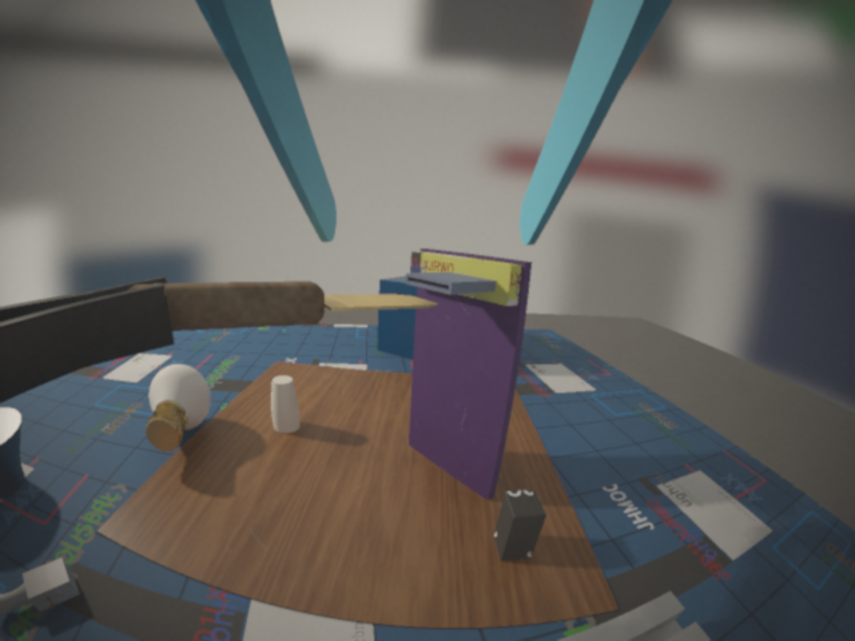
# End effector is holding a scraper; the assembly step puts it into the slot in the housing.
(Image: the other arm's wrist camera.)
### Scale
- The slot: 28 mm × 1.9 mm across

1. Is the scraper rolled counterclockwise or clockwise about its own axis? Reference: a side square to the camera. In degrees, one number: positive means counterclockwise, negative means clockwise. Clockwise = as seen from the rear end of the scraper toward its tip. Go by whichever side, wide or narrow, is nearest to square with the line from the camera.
-9.5
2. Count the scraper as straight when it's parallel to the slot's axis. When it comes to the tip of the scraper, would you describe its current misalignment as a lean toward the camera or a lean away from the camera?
Toward
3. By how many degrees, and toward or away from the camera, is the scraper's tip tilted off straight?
6.5 degrees, toward the camera.
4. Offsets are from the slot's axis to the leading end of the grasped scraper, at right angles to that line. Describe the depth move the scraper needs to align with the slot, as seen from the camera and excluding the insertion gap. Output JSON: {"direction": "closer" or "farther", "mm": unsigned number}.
{"direction": "farther", "mm": 10.4}
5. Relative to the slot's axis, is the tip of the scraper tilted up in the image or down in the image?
down
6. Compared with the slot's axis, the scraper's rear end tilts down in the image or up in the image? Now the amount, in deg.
up, 3.5°
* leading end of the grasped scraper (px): (424, 300)
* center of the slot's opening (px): (426, 283)
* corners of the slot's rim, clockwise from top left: (407, 276), (448, 285), (448, 290), (407, 280)
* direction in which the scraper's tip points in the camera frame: [0.83, -0.04, 0.56]
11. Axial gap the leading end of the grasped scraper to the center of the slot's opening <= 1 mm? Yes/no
no
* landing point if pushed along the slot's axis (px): (443, 298)
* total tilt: 7.4°
